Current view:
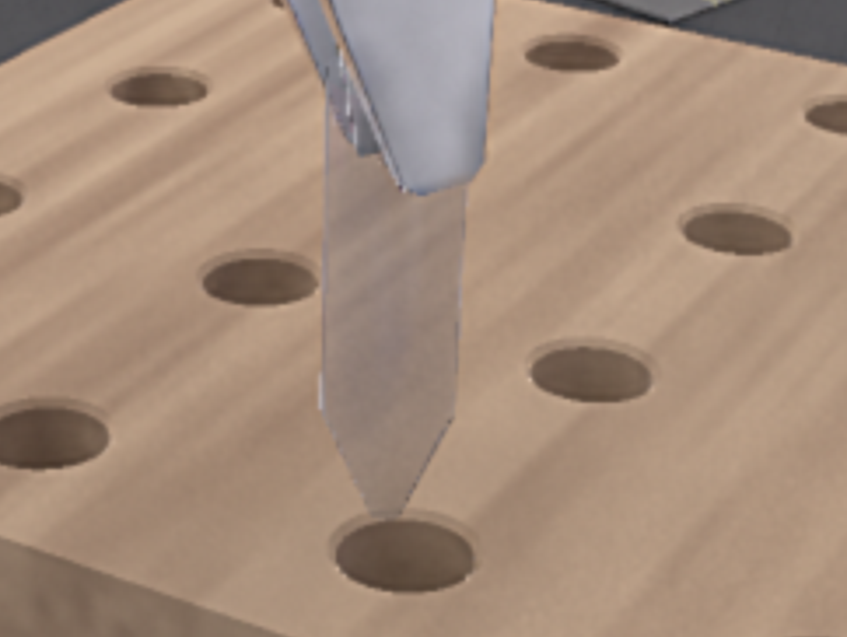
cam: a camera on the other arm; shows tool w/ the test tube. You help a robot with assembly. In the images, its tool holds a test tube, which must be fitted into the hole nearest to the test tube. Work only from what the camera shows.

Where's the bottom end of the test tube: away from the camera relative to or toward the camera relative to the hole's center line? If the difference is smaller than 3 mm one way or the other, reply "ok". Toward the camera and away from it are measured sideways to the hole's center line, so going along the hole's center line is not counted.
ok
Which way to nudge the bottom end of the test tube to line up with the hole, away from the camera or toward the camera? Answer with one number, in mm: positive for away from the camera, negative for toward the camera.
-0.4
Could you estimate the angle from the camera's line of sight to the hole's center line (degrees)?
57
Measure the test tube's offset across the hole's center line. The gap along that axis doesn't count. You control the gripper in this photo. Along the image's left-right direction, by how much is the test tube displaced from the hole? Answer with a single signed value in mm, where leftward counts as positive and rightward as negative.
+1.7 mm
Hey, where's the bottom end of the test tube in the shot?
(384, 511)
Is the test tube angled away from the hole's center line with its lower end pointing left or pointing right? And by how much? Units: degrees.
0 deg
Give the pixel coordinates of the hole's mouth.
(405, 549)
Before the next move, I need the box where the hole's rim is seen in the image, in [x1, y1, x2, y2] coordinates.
[336, 512, 475, 588]
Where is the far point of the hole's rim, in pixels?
(406, 512)
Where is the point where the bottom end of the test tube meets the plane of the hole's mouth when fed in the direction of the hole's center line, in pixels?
(383, 545)
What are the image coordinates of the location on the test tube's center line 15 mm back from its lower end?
(390, 338)
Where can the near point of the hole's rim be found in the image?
(404, 588)
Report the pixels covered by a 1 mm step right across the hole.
12.8
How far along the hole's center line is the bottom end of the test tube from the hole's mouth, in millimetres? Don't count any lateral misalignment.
3.1 mm
